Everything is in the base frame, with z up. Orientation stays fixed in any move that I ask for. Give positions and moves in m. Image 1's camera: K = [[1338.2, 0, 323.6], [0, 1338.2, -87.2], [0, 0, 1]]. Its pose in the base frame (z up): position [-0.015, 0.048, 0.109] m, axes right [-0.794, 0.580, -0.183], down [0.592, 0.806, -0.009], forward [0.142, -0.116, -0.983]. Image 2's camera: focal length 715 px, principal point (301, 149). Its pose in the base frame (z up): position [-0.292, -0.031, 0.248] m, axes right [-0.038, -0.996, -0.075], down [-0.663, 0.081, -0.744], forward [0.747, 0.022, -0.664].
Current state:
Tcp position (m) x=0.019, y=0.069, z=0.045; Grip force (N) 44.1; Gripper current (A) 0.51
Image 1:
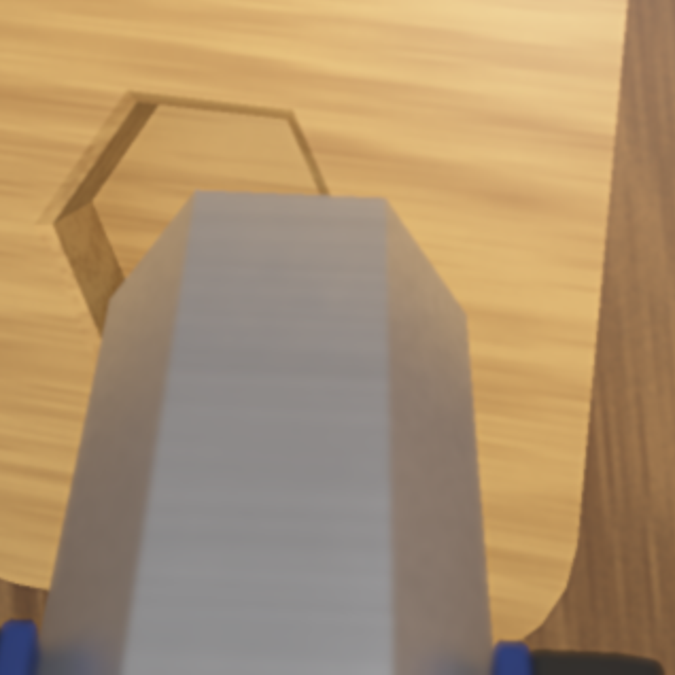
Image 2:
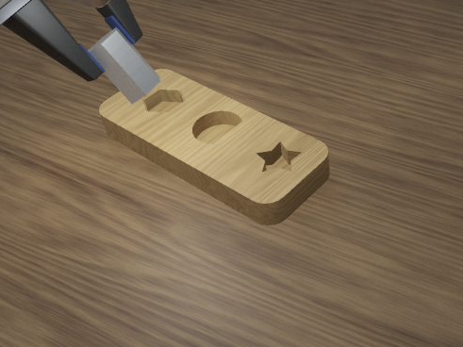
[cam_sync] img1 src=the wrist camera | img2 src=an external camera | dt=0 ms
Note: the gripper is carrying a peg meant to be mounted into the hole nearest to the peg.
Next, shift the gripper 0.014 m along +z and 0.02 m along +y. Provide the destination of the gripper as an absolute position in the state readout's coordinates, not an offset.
x=0.019, y=0.089, z=0.059
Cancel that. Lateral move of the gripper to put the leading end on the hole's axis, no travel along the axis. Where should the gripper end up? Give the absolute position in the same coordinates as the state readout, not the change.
x=0.027, y=0.063, z=0.045
